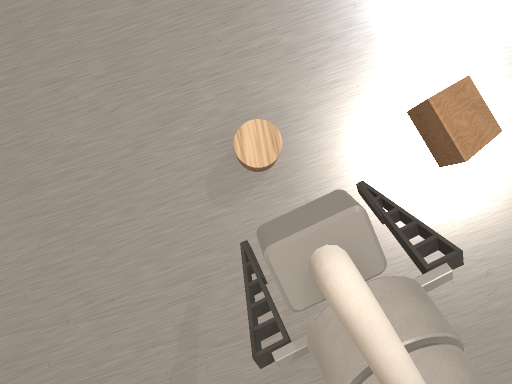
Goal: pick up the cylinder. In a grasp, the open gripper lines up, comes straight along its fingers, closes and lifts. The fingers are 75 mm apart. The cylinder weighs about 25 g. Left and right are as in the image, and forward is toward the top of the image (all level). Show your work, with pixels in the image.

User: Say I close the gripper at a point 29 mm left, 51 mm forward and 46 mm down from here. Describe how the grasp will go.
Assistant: Open fingertips: [209, 166] and [303, 118]
Their height above the table: 36 mm
Way in: clear.
The fingers overlap it by 20 mm from their tips.
Width at the pads: 33 mm
Once gripped, the pads press on it head-on.
Weight: about 25 g
Center of mass: [257, 147]
The pads can hold that.
Answer: It's held firmly, and lifts cleanly.
